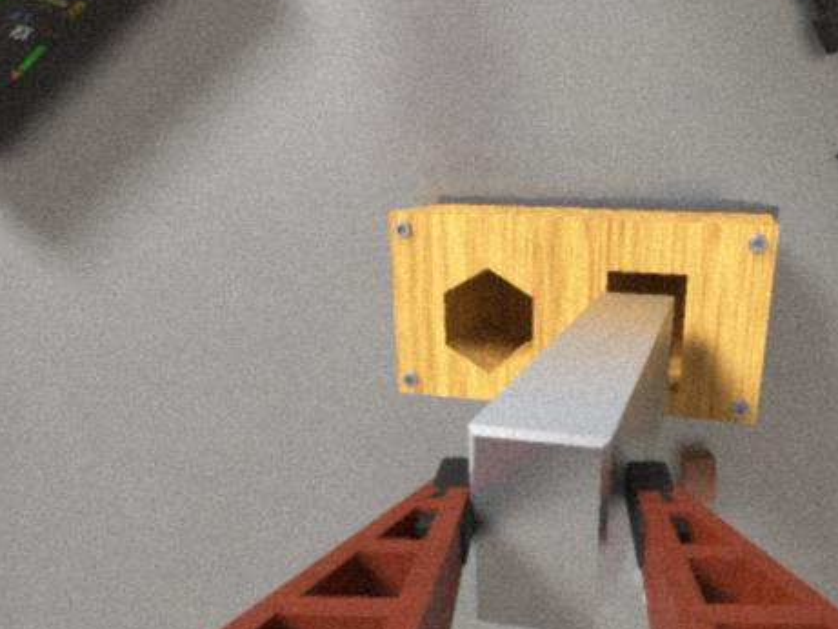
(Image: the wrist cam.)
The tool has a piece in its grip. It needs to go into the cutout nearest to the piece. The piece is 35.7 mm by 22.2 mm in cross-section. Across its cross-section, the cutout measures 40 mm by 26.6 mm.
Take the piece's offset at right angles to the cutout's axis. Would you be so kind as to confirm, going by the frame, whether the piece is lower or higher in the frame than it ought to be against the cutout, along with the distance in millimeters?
Lower, 2 mm
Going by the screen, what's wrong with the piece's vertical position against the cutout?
It's low
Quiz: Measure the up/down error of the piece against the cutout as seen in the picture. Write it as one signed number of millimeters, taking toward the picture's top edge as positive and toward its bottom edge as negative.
-2 mm
